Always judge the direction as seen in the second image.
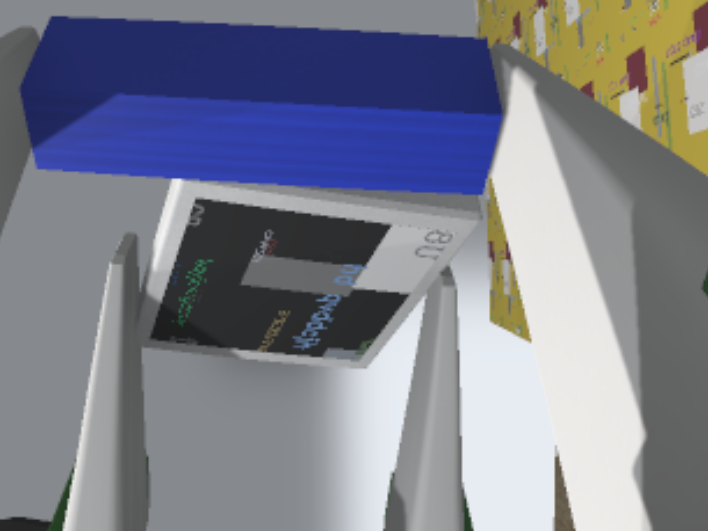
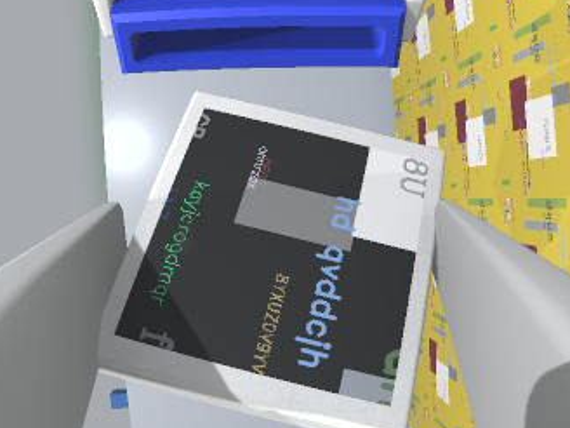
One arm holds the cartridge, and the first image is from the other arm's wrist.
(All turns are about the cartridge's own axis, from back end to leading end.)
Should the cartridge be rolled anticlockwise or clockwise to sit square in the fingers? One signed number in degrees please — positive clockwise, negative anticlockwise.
-5
